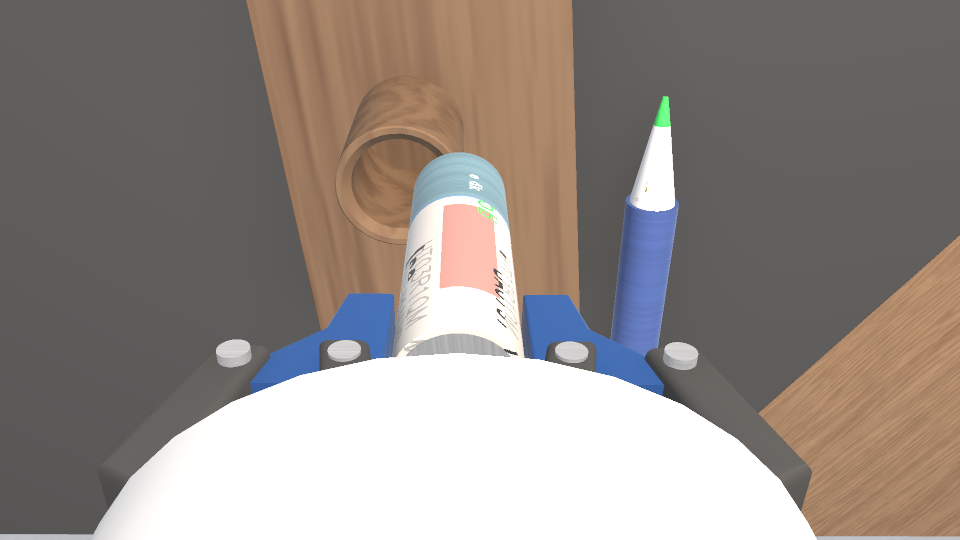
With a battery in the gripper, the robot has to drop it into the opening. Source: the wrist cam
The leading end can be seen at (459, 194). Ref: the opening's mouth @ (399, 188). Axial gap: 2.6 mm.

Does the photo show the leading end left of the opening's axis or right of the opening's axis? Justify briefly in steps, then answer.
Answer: Leading end at (459, 194), opening at (399, 188)
Gap along the axis ≈ 2.6 mm
Pushed straight in, it lands at (459, 190)
Its miss has a component of 60.2 px right
Scale that way ≈ 4.31 px/mm
Offset = 60.2 / 4.31 = 14.0 mm
=> right
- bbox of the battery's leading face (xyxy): [413, 151, 504, 235]
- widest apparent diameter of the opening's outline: 98 px
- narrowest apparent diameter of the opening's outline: 89 px
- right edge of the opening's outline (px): (447, 193)
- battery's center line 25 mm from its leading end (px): (459, 245)
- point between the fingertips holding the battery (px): (458, 329)
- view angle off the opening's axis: 24°
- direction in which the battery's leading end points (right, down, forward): [-0.01, -0.50, 0.87]
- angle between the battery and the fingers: 1°
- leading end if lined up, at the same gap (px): (398, 192)
